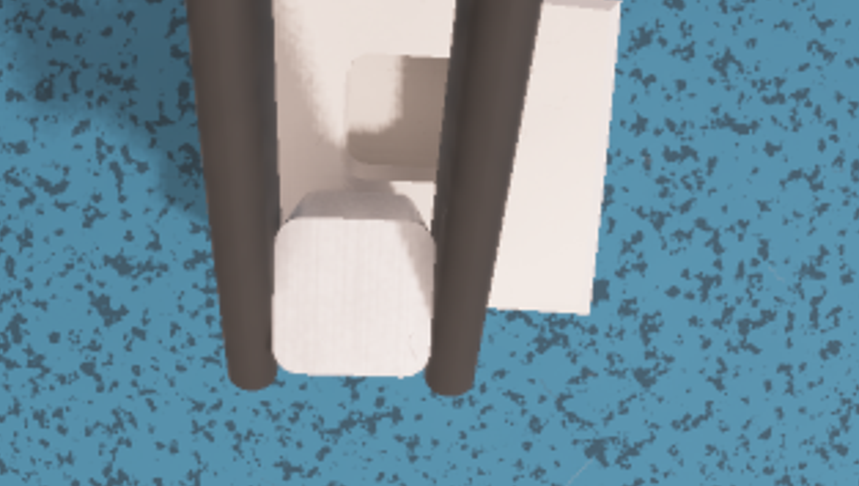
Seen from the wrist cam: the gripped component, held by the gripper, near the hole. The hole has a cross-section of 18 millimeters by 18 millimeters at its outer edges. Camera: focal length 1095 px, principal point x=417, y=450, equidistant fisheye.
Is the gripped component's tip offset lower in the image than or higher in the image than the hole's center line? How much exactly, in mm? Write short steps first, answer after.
Tip at x=355, y=251, hole at x=407, y=118
Gap along the axis ≈ 5.6 mm
Pushed straight in, it lands at x=357, y=243
Its miss has a component of 124.1 px toward the bottom of the picture
Scale that way ≈ 6.93 px/mm
Offset = 124.1 / 6.93 = 17.9 mm
Final answer: 17.9 mm lower
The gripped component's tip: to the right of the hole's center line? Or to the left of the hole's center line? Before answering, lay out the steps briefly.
Tip at x=355, y=251, hole at x=407, y=118
Gap along the axis ≈ 5.6 mm
Pushed straight in, it lands at x=357, y=243
Its miss has a component of 51.1 px to the left
Scale that way ≈ 7.07 px/mm
Offset = 51.1 / 7.07 = 7.2 mm
Final answer: left
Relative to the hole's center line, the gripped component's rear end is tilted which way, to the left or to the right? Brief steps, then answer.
Tip at x=355, y=251
30 mm back along its center line: x=353, y=286
If it were straight, that would be at x=346, y=307
The difference has a component of 8.1 px to the right
At about 8.91 px/mm, that's 8.1 / 8.91 = 0.9 mm
Its rear end leans asin(0.9 / 30) = 2° that way, so its tip points to the left
Final answer: right
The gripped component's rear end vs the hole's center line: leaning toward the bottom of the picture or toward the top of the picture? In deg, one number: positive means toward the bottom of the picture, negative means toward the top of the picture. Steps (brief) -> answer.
Tip at x=355, y=251
30 mm back along its center line: x=353, y=286
If it were straight, that would be at x=346, y=307
The difference has a component of 21.0 px toward the top of the picture
At about 8.61 px/mm, that's 21.0 / 8.61 = 2.4 mm
Its rear end leans asin(2.4 / 30) = 5° that way, so its tip points toward the bottom of the picture
Final answer: -5
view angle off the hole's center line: 5°
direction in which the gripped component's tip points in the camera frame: [-0.05, -0.31, 0.95]
